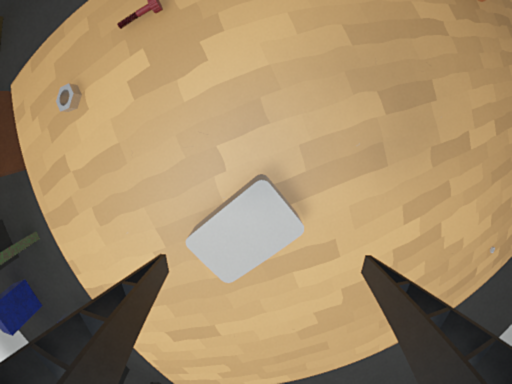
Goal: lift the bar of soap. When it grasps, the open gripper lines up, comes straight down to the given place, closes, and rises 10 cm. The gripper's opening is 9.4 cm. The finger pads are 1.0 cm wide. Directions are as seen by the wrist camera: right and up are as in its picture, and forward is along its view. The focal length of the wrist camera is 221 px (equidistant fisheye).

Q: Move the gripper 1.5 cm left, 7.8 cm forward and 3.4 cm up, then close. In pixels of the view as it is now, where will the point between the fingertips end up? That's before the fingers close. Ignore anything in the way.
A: [243, 192]

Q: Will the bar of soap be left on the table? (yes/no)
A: yes

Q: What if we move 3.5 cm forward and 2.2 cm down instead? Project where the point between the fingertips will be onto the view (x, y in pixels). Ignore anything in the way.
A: [264, 282]

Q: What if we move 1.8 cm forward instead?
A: [265, 257]

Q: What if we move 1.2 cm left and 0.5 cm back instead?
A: [239, 272]

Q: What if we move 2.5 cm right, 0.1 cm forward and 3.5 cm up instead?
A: [323, 191]

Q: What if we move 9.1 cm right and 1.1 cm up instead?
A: [428, 233]

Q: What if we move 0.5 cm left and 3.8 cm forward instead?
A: [255, 247]

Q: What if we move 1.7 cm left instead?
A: [229, 268]

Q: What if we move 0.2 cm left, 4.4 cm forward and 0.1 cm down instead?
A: [261, 246]
